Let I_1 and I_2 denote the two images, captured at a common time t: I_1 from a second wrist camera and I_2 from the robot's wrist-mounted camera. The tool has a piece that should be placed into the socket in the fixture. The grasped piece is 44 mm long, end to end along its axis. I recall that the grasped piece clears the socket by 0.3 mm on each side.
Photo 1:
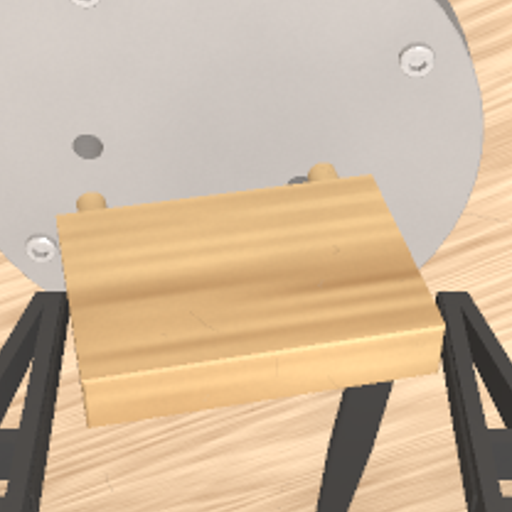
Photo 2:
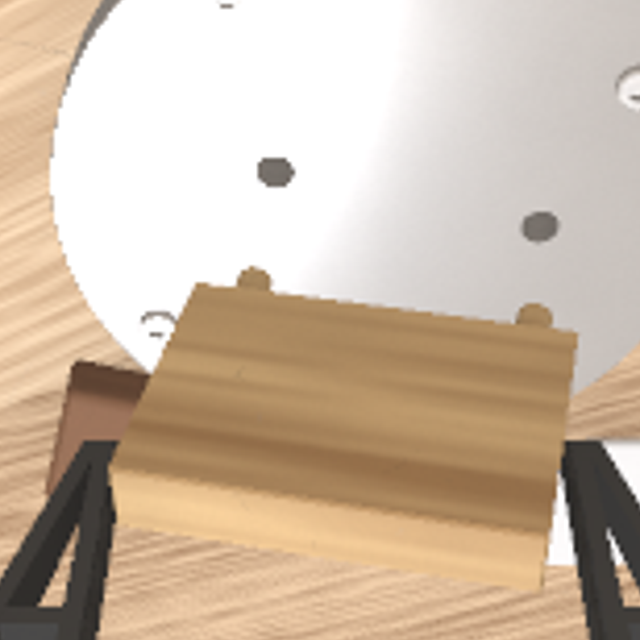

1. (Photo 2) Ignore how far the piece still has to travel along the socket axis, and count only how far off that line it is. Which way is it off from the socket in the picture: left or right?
Left
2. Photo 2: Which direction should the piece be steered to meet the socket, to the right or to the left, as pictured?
It should be steered to the right.
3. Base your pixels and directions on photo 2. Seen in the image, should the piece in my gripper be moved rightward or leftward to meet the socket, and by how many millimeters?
Rightward, 2.9 mm
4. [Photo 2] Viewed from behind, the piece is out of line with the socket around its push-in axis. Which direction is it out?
Counterclockwise
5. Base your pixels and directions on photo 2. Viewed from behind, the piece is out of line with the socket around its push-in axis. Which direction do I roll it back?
Clockwise
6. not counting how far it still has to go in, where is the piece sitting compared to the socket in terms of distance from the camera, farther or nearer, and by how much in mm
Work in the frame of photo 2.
farther, 6.1 mm
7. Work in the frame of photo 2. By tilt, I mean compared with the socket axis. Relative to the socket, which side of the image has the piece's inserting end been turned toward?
Right
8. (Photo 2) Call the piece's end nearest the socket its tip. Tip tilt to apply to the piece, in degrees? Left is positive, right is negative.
+12°
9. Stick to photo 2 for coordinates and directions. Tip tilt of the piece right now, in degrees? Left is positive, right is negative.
-12°
